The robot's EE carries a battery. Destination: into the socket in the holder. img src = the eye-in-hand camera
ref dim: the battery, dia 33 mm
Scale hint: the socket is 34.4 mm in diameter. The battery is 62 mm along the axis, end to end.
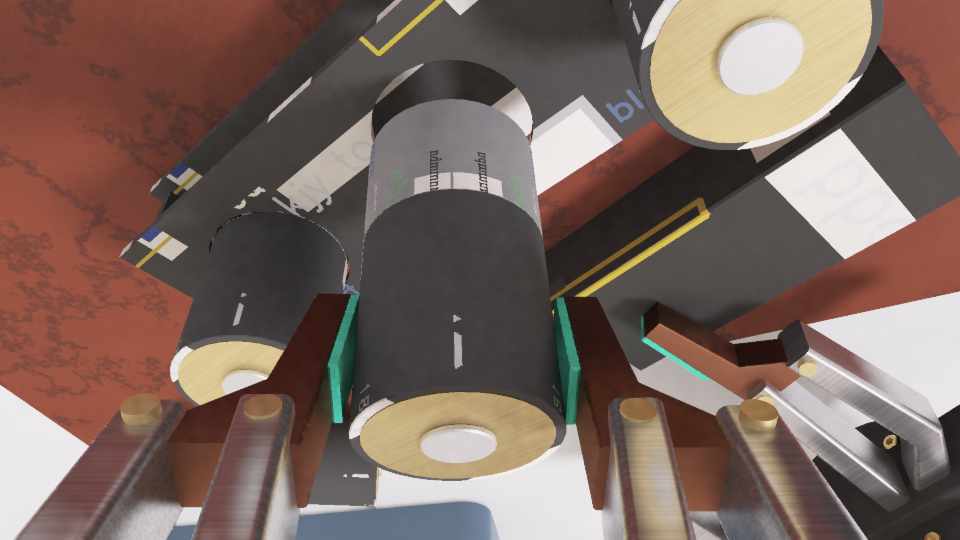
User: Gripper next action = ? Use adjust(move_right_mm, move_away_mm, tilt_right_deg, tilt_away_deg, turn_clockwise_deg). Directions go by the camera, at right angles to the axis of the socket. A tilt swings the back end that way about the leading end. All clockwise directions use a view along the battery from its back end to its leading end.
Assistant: adjust(0.0, -1.2, -2, -5, 0)
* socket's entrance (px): (452, 132)
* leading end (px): (451, 162)
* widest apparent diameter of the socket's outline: 162 px
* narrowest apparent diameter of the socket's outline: 134 px
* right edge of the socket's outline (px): (532, 134)
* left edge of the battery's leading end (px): (370, 162)
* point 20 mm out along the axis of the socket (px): (451, 193)
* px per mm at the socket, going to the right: 4.7
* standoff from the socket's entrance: 8.8 mm
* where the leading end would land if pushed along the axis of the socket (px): (452, 137)
